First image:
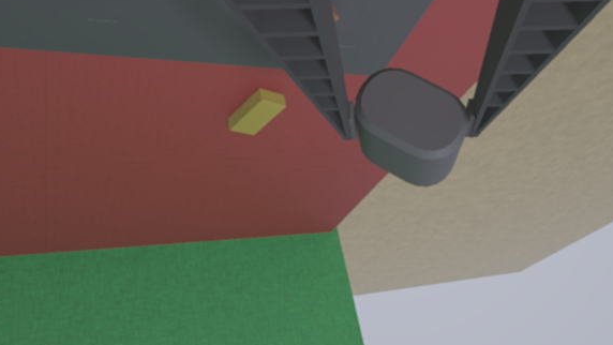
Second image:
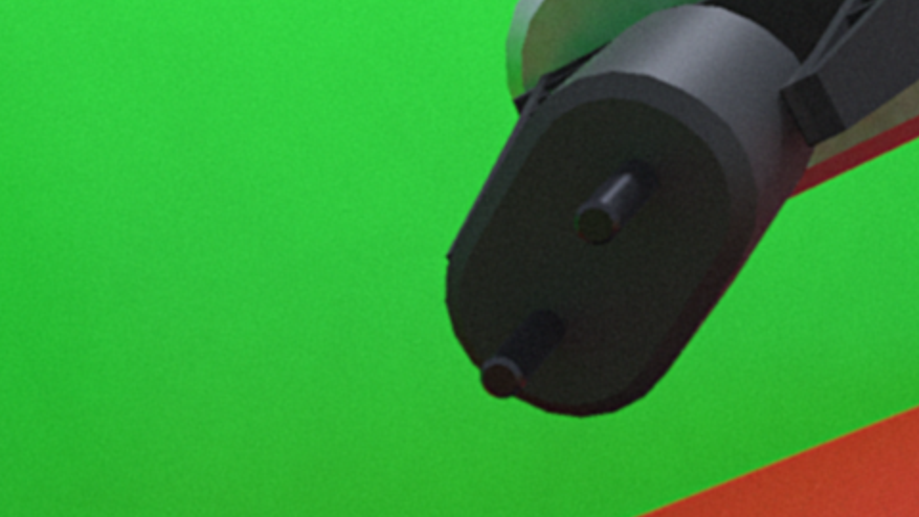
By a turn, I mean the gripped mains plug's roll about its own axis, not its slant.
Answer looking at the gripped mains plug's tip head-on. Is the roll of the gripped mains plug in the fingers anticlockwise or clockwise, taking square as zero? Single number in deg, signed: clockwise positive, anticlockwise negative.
-31
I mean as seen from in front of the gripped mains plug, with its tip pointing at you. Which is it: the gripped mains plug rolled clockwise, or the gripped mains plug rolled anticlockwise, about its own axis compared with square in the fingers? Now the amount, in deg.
Anticlockwise, 31°
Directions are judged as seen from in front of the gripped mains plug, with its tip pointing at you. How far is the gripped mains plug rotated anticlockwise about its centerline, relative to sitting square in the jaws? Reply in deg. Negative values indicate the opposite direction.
31
